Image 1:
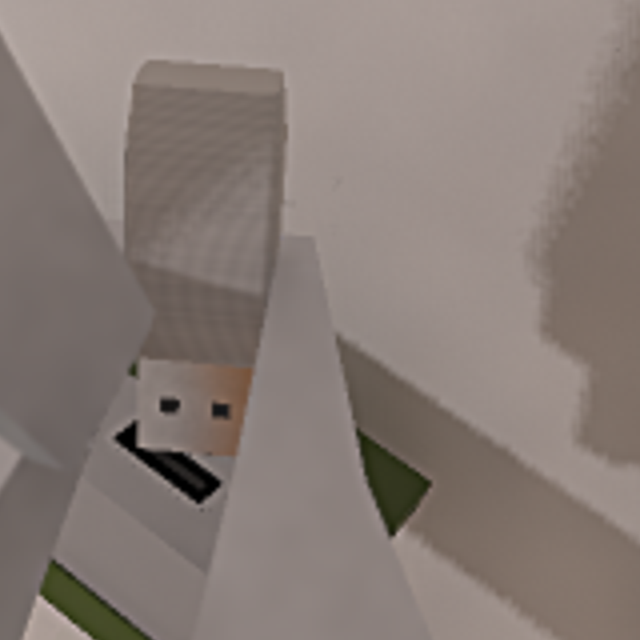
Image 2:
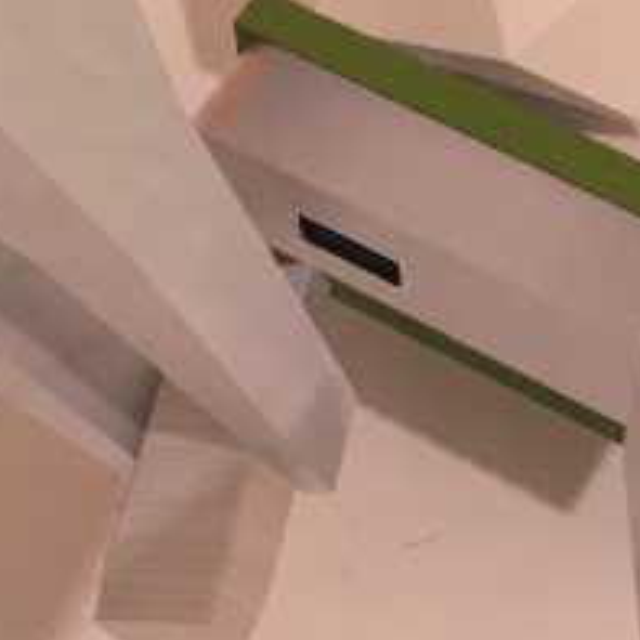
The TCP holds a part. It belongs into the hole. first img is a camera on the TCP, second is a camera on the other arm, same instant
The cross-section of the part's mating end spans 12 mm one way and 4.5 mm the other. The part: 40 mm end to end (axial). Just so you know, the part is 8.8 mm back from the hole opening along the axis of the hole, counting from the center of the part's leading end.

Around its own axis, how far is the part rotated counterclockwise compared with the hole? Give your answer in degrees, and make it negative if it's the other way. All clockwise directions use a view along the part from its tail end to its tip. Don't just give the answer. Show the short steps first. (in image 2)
Across its tip, its midline runs from [224, 281] to [322, 272]
Matched to the hole, that would run from [216, 267] to [329, 287]
So it's rolled about 26° counterclockwise
So: 26
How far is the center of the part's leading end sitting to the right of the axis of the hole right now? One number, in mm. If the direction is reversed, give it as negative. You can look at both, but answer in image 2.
-5.0
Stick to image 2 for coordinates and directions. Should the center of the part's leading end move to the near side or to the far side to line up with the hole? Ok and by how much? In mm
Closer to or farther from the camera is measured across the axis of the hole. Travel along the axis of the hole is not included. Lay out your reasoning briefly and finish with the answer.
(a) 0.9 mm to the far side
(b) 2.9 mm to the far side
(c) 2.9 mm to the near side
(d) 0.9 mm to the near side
Image 2: tip at [272, 277], hole at [349, 250]
Image 1: tip at [196, 442], hole at [167, 461]
Let g be the gap along the axis, d the offset away from image 2's camera, and s the offset to the right in image 2
s ≈ -5.0 mm
In image 2 it looks 6.8 mm out along the axis: 0.91 g + 0.42 d + 0.01 s = 6.8
In image 1 it looks 2.0 mm across the axis (right is positive): 0.64 d - 0.77 s = 2.0
Solving: g = 8.9 mm, d = -2.9 mm
So: b
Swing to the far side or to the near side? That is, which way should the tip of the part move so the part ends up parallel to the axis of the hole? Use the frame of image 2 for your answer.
near side
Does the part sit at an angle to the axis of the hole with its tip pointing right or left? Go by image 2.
left
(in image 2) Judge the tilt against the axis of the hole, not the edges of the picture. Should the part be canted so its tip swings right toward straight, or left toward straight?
Right
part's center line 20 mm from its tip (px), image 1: [203, 272]
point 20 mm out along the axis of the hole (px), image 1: [225, 328]
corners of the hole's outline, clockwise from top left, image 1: [111, 438], [138, 418], [224, 483], [199, 506]
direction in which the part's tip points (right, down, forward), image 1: [-0.06, 0.90, 0.43]
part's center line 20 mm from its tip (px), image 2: [223, 447]
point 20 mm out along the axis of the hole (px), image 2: [248, 396]
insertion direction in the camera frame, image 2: [0.52, -0.76, 0.38]
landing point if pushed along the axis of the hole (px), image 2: [317, 214]
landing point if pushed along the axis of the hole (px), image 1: [171, 499]
